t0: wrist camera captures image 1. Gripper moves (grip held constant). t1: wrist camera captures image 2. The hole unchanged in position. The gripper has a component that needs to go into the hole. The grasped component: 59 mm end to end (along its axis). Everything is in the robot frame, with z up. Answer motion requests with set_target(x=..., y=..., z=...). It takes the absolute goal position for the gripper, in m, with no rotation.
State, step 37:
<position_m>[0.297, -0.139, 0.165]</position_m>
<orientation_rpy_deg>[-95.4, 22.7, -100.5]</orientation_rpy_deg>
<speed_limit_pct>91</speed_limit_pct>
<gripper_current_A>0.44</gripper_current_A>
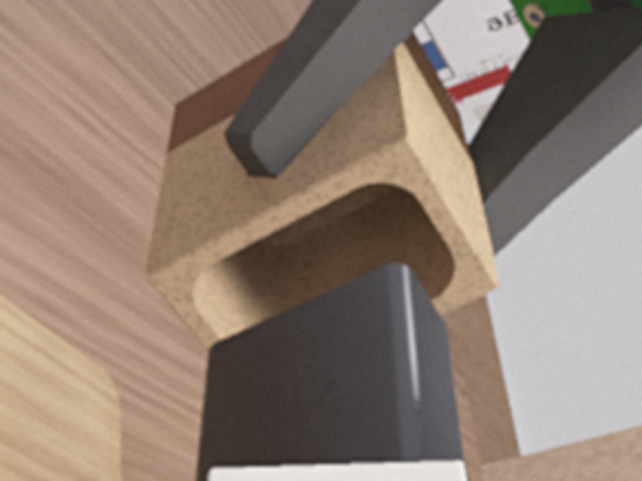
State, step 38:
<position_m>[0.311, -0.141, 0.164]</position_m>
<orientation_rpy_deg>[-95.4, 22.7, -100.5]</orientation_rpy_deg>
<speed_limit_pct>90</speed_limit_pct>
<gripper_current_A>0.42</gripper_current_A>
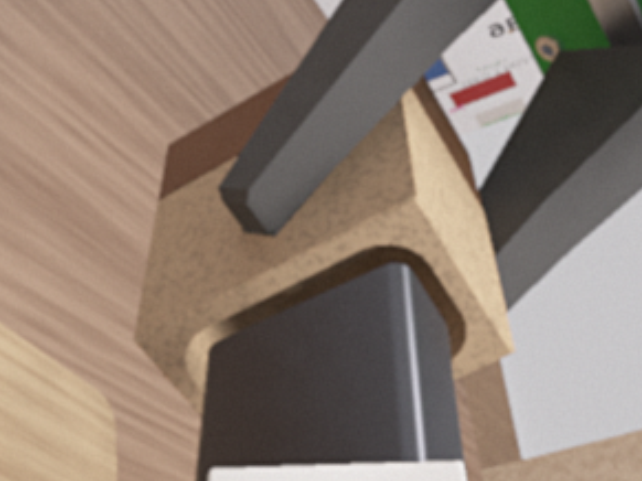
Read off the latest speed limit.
90%

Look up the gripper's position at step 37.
[0.297, -0.139, 0.165]

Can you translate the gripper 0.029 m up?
set_target(x=0.311, y=-0.141, z=0.193)
